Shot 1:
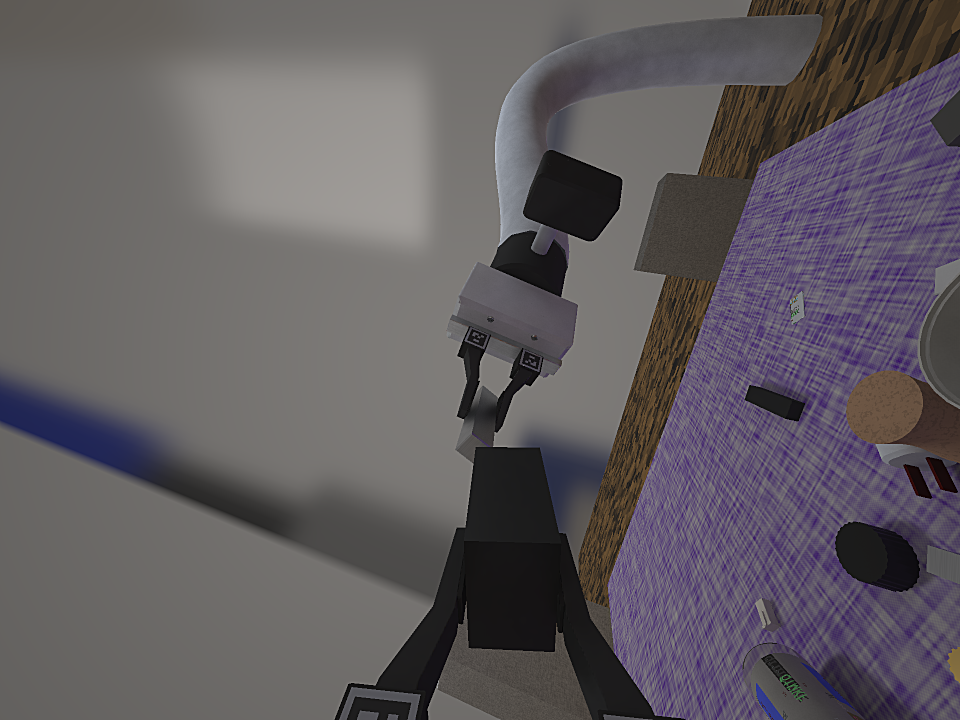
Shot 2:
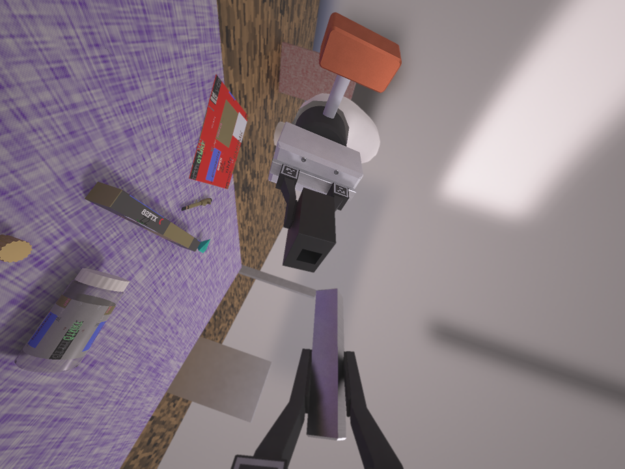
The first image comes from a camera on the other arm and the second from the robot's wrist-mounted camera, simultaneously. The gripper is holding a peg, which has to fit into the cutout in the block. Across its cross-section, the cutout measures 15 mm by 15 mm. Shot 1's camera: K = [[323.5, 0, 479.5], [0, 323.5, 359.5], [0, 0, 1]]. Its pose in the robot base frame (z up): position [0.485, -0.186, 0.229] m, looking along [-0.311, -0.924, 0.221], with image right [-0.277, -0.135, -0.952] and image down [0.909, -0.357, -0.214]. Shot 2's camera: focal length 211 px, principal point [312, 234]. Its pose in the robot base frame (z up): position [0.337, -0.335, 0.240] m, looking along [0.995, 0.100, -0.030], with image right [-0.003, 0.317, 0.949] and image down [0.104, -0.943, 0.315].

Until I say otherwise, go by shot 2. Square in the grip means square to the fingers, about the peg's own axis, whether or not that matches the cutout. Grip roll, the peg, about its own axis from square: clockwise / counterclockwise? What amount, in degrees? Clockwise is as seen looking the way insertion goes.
Counterclockwise, 17°

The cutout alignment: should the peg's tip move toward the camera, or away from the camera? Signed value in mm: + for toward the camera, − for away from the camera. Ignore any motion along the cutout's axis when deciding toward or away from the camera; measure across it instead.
+1.8

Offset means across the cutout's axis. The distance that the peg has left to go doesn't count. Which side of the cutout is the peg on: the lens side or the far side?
the far side

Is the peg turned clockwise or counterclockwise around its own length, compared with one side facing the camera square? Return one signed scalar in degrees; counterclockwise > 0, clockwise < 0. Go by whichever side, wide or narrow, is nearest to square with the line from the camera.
+17

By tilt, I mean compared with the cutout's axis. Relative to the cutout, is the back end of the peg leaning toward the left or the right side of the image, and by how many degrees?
Toward the left side, 2 degrees

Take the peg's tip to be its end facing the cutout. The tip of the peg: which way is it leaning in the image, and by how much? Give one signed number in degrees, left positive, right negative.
-2°

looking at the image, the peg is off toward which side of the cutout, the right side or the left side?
the right side

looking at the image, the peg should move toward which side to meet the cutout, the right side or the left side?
the left side
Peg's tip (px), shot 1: [473, 449]
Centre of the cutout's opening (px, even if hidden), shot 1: [502, 491]
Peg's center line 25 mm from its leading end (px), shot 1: [478, 426]
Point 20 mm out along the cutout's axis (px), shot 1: [502, 464]
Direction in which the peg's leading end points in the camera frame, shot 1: [-0.09, 0.28, -0.95]
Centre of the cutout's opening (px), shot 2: [309, 257]
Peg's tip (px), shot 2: [329, 293]
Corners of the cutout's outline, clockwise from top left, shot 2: [302, 248], [322, 253], [315, 264], [296, 260]
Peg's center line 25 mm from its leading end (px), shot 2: [329, 334]
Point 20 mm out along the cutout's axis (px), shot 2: [307, 282]
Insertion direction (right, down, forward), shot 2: [0.04, -0.76, 0.65]
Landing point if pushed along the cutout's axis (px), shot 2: [329, 259]
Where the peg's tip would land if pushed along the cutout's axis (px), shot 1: [469, 484]

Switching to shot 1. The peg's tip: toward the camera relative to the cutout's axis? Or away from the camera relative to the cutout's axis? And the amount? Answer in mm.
Toward, 2.7 mm
